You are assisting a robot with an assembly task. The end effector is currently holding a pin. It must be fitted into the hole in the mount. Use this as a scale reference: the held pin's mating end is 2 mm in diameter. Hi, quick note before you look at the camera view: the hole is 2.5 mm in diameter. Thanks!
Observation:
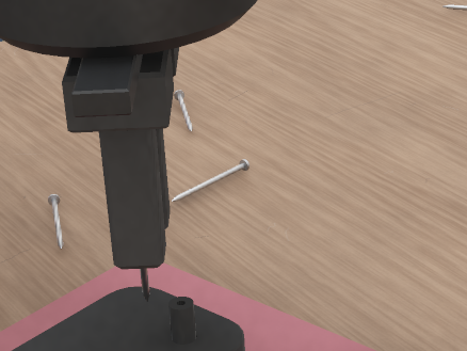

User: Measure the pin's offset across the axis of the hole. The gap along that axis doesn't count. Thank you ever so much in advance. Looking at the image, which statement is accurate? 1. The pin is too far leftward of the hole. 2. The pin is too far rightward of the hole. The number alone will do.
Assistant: 1

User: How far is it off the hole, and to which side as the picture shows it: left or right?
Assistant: 9.2 mm to the left

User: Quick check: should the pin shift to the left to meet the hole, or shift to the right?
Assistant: It should shift to the right.

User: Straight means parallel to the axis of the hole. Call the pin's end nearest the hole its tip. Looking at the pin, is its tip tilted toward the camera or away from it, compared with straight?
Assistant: away

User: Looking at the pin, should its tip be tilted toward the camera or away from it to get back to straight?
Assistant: toward
